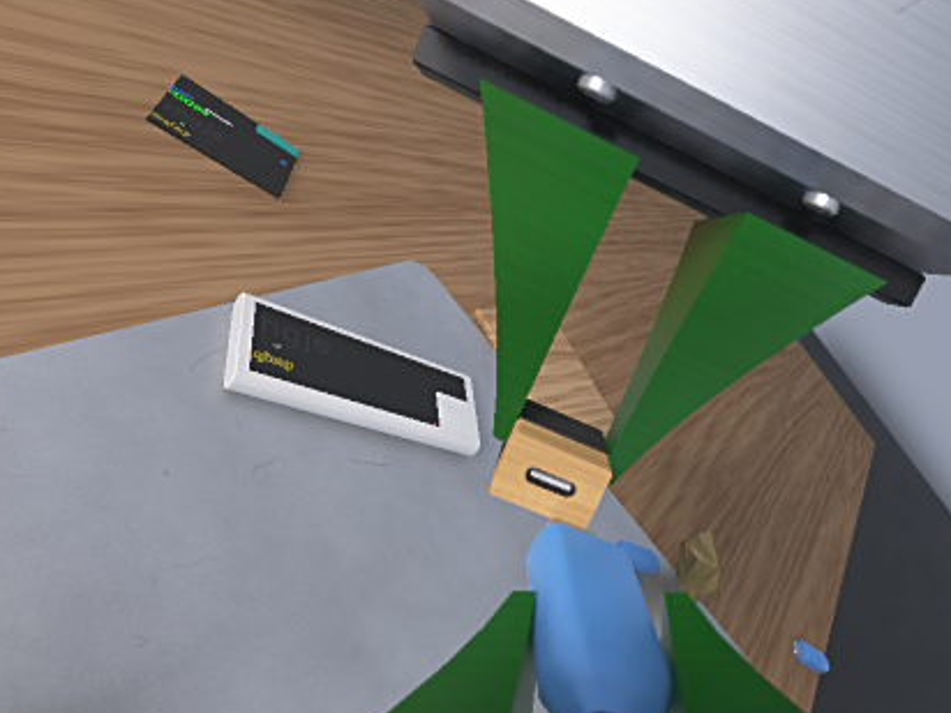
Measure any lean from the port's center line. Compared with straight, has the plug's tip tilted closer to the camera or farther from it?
Closer to the camera.

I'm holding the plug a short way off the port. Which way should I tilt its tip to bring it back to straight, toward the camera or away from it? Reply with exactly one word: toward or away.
away

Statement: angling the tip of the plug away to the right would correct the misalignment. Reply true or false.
true

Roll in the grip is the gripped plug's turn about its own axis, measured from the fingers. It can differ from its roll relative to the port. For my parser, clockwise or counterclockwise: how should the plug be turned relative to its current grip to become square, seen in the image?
counterclockwise

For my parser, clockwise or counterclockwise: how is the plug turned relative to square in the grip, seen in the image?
clockwise

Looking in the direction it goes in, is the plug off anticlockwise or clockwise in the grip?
clockwise

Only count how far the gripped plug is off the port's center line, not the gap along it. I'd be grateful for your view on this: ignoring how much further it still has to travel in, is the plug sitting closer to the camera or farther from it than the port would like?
farther

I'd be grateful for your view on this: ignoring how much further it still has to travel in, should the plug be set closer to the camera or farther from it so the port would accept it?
closer

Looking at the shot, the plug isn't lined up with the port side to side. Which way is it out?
Right

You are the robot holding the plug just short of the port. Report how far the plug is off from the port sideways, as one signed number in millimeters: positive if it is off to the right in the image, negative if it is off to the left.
+3.4 mm
